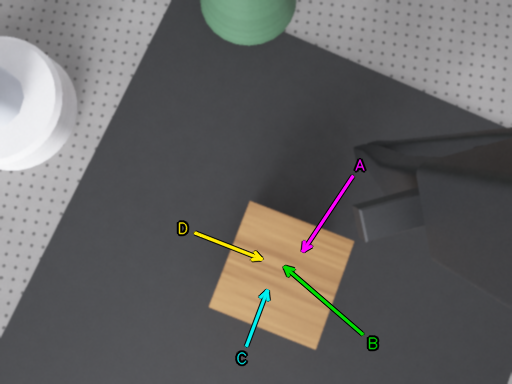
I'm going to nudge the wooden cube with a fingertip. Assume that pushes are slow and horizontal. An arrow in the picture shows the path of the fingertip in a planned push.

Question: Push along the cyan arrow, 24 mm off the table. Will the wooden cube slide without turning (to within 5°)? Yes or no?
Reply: Yes
